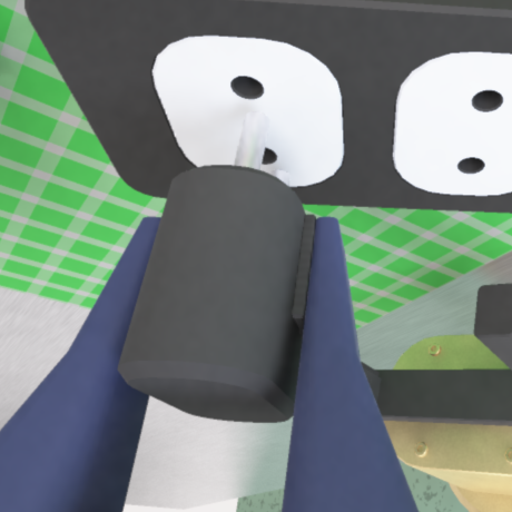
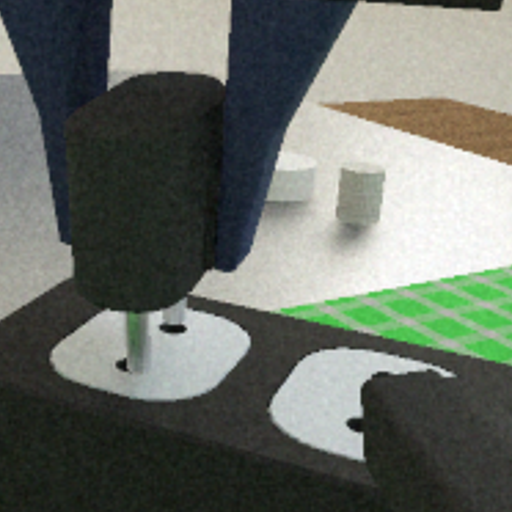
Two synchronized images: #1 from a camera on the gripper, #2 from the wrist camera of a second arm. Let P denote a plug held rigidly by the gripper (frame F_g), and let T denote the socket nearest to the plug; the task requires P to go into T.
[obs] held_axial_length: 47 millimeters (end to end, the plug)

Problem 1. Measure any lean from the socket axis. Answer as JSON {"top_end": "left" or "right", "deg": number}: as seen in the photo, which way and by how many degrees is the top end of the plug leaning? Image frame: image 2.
{"top_end": "left", "deg": 4}

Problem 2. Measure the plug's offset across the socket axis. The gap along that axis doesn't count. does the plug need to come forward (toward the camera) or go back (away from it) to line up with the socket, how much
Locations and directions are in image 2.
back, 4 mm

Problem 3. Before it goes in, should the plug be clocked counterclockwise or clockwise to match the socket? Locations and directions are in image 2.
clockwise

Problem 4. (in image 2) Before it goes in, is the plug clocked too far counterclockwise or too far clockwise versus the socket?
counterclockwise

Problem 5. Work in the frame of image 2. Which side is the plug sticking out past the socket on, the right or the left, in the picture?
right

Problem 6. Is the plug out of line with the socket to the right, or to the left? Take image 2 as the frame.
right

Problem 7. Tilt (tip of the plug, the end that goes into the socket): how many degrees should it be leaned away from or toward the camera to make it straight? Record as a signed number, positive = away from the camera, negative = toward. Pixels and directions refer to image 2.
-4°
